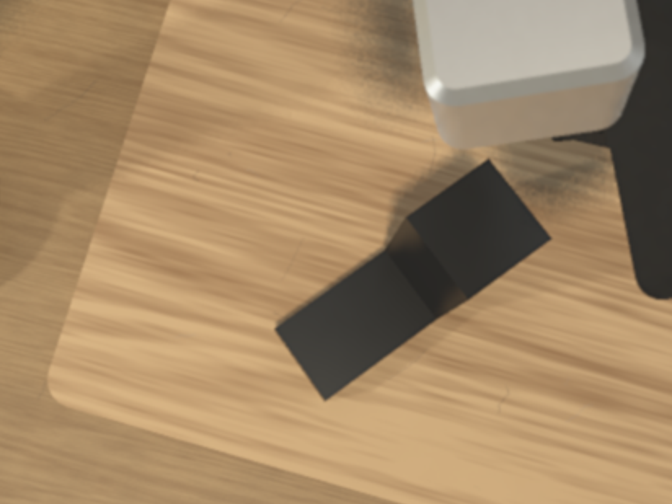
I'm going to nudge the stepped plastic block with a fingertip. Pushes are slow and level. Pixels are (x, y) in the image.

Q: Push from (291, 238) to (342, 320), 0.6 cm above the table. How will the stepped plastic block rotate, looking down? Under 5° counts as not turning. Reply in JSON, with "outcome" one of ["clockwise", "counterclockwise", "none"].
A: {"outcome": "counterclockwise"}

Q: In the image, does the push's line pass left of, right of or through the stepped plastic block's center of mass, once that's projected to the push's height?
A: Left of it

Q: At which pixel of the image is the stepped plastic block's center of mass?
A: (436, 263)

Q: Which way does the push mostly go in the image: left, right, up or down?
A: down
